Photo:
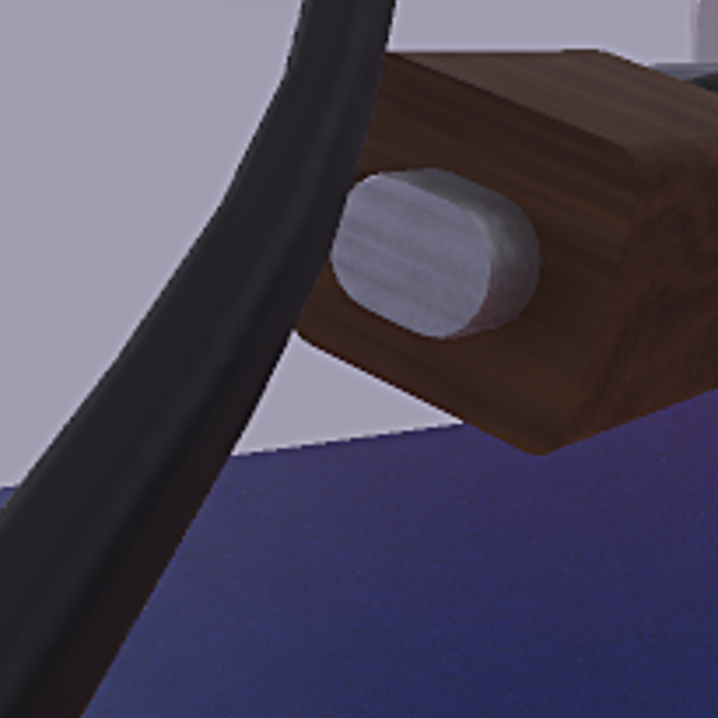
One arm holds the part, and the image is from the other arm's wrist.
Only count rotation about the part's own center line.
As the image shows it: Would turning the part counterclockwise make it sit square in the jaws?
Yes
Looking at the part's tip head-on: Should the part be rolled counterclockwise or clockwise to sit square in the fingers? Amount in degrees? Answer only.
19° counterclockwise
